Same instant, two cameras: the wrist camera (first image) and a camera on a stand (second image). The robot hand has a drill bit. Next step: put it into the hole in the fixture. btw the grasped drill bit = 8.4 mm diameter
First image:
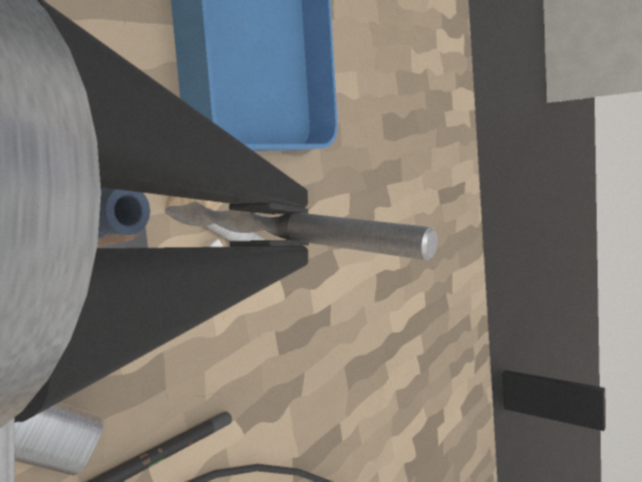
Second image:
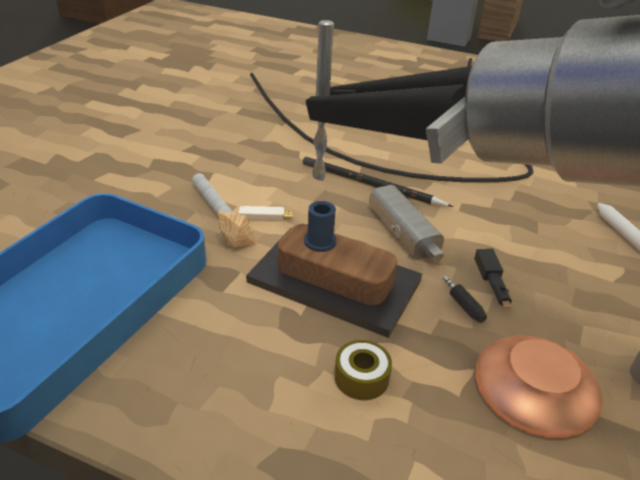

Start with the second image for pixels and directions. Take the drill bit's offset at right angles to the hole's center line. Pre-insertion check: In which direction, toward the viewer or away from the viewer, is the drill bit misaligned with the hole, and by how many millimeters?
Away from the viewer, 2.4 mm

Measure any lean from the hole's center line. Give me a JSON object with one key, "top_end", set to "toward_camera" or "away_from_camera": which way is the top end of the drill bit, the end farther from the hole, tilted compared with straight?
{"top_end": "away_from_camera"}

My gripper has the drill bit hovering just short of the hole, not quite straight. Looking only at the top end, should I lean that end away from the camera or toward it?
Toward the camera.

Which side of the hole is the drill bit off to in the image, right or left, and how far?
Left, 3.3 mm

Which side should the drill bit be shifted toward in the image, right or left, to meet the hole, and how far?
Right, 3.3 mm

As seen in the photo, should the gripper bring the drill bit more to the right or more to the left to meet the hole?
It should bring it more to the right.
